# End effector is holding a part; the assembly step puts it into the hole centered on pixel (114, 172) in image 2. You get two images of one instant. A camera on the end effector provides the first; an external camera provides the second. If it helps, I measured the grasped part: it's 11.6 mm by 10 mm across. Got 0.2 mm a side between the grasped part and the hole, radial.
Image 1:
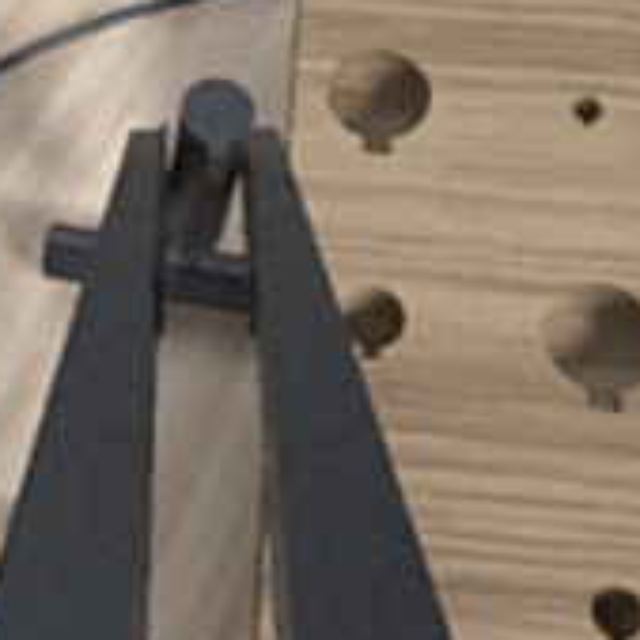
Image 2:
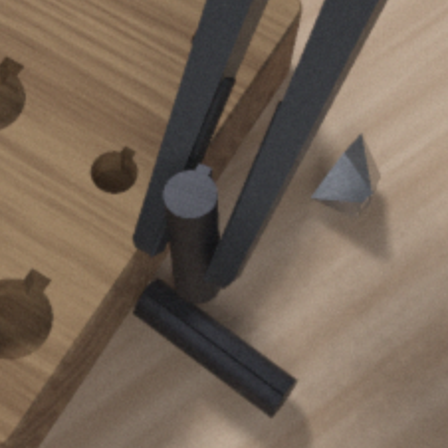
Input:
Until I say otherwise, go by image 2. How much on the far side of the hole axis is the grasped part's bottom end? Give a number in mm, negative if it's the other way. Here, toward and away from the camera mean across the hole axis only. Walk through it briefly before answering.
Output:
Image 2: tip at (198, 281), hole at (114, 172)
Image 1: tip at (191, 227), hole at (371, 317)
Let g be the gap along the axis, d the offset away from image 2's camera, and s the offset to the right in image 2
s ≈ 19.1 mm
In image 2 it looks -22.5 mm out along the axis: 0.44 g + 0.9 d - 0.06 s = -22.5
In image 1 it looks 5.3 mm out along the axis: 0.38 g - 0.69 d - 0.61 s = 5.3
Solving: g = 0.8 mm, d = -24.1 mm
Final answer: -24.1
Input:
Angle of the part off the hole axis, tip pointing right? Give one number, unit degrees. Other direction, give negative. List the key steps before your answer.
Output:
Tip at (198, 281)
30 mm back along its center line: (192, 212)
If it were straight, that would be at (206, 222)
The difference has a component of 14.6 px left
At about 5.32 px/mm, that's 14.6 / 5.32 = 2.7 mm
Its upper end leans asin(2.7 / 30) = 5° that way, so its tip points right
Final answer: 5
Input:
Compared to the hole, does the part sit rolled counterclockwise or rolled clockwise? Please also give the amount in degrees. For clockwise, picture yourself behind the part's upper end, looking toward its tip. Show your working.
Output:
Across its tip, its midline runs from (176, 272) to (219, 290)
Matched to the hole, that would run from (177, 270) to (218, 292)
So it's rolled about 6° counterclockwise
Final answer: counterclockwise, 6°
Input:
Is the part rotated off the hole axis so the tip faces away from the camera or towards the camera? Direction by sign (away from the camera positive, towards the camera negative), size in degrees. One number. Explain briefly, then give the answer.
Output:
Tip at (198, 281)
30 mm back along its center line: (192, 212)
If it were straight, that would be at (206, 222)
The difference has a component of 8.6 px away from the camera
At about 4.86 px/mm, that's 8.6 / 4.86 = 1.8 mm
Its upper end leans asin(1.8 / 30) = 3° that way, so its tip points towards the camera
Final answer: -3
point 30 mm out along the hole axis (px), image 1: (395, 231)
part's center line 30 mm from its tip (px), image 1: (212, 136)
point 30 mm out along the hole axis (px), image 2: (114, 105)
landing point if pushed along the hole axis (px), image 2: (197, 282)
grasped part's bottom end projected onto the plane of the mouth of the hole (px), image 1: (191, 229)
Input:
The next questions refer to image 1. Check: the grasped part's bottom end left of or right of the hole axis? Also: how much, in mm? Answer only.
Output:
left, 28.7 mm
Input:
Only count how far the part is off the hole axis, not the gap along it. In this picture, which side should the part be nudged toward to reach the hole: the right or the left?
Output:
It should be nudged toward the right.
